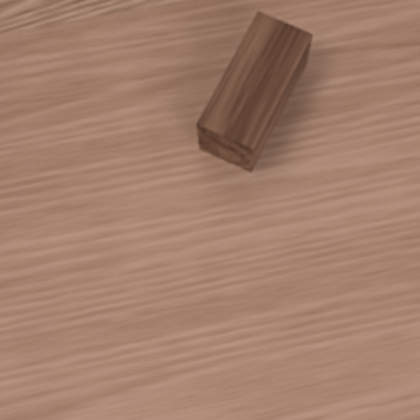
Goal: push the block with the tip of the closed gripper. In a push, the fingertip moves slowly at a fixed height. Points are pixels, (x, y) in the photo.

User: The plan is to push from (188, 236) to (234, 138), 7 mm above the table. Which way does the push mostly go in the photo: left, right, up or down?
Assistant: up

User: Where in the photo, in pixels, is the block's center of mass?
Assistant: (254, 92)

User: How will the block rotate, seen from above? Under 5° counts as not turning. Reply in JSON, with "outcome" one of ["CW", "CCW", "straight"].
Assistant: {"outcome": "straight"}
